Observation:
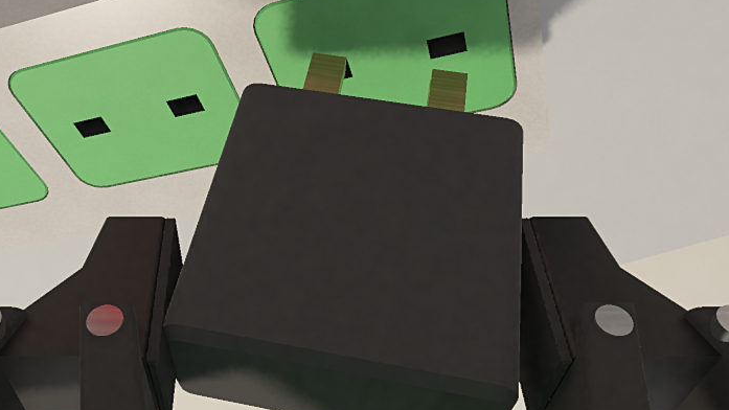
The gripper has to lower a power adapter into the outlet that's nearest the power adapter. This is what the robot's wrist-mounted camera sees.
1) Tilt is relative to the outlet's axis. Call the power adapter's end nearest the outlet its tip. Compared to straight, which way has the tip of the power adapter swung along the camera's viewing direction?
Toward the camera
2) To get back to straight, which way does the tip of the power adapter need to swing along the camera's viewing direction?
Away from the camera
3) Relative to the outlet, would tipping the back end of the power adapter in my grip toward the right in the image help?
Yes
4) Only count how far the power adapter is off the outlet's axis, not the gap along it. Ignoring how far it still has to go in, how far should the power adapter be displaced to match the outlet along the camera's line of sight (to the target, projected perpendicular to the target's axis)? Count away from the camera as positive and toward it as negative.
+1 mm
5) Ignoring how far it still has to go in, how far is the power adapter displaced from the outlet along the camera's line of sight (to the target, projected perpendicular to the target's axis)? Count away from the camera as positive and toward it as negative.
-1 mm
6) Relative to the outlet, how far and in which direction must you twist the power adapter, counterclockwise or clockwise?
Twist it 19° counterclockwise.
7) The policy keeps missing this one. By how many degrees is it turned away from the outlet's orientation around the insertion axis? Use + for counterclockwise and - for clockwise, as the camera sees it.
-19°
